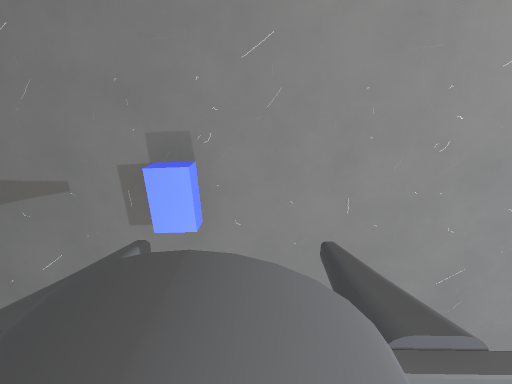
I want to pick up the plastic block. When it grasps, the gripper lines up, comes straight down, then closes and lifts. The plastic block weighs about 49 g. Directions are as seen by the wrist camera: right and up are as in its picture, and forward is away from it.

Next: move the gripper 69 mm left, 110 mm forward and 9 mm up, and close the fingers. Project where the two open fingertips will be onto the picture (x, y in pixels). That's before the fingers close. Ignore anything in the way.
[123, 209] and [206, 209]

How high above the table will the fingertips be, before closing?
30 mm

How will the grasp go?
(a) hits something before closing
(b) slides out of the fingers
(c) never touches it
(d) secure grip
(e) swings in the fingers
c
